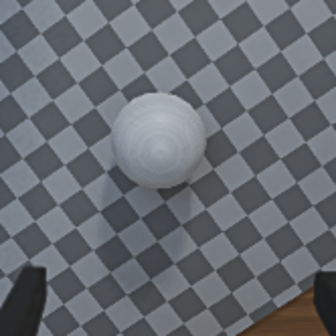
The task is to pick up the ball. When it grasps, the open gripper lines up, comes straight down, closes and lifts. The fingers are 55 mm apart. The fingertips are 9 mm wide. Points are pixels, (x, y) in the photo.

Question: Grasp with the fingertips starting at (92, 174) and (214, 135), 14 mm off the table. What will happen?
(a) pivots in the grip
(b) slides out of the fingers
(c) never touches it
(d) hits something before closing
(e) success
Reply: e
